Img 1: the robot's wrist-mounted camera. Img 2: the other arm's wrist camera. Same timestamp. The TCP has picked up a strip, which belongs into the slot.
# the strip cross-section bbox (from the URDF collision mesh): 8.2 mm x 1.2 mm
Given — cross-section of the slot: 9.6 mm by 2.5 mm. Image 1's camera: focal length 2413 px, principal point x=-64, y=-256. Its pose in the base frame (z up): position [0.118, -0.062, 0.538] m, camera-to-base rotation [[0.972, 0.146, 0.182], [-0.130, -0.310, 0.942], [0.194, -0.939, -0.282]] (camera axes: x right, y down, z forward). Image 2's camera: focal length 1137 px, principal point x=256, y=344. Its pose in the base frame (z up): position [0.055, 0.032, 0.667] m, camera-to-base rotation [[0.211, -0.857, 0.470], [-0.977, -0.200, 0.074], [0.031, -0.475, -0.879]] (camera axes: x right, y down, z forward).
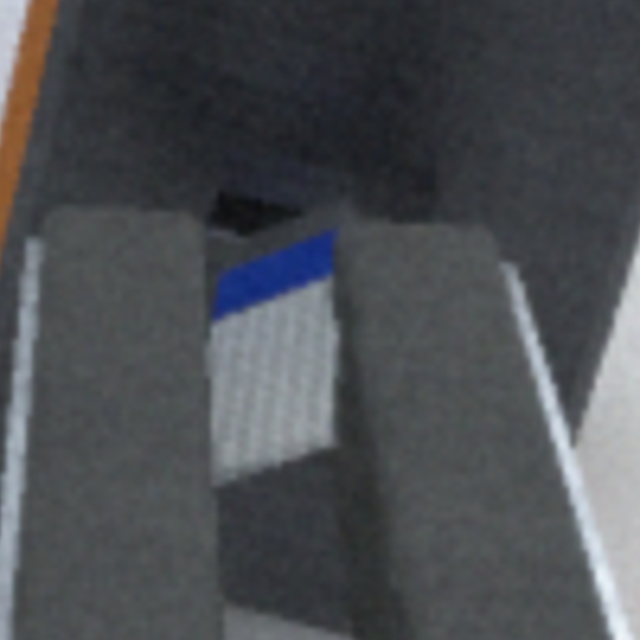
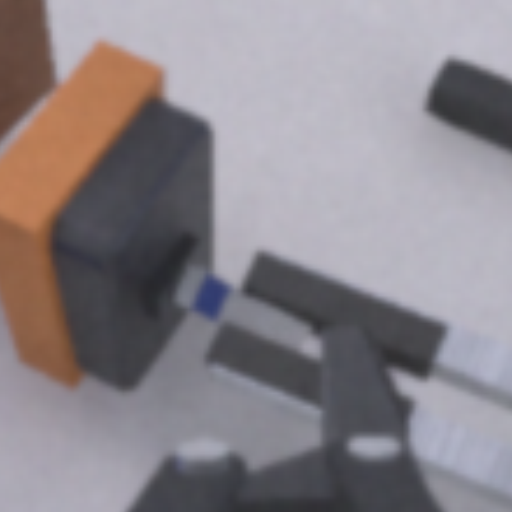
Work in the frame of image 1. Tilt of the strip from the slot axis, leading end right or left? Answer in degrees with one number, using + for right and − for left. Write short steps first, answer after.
Leading end at x=291, y=229
20 mm back along its center line: x=268, y=387
If it were straight, that would be at x=284, y=397
The difference has a component of 15.9 px left
At about 18.96 px/mm, that's 15.9 / 18.96 = 0.8 mm
Its tail end leans asin(0.8 / 20) = 2° that way, so its leading end points right
Final answer: 2
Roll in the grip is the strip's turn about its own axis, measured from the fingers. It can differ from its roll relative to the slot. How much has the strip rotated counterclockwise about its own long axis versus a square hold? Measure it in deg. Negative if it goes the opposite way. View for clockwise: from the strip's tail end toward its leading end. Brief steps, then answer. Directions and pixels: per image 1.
Across its leading end, its midline runs from x=230, y=253 to x=352, y=205
Square in the fingers, that would run from x=223, y=223 to x=359, y=236
So it's rolled about 29° counterclockwise
Final answer: 29
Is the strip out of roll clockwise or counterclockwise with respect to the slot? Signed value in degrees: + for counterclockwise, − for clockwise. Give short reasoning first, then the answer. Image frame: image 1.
Across its leading end, its midline runs from x=230, y=253 to x=352, y=205
Matched to the slot, that would run from x=225, y=211 to x=357, y=248
So it's rolled about 39° counterclockwise
Final answer: 39
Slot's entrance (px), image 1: x=289, y=231
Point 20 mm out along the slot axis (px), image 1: x=282, y=398
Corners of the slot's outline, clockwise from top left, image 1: x=217, y=193, x=371, y=232, x=361, y=268, x=208, y=229
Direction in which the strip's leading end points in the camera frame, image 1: [0.20, -0.23, 0.95]
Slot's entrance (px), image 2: x=181, y=281
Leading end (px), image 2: x=182, y=281
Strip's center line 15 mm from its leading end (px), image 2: x=246, y=316
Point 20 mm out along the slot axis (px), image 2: x=268, y=325
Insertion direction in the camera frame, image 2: [-0.87, -0.44, 0.21]
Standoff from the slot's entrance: 0.3 mm
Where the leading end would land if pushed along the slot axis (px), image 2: x=181, y=280
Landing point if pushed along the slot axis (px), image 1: x=291, y=227
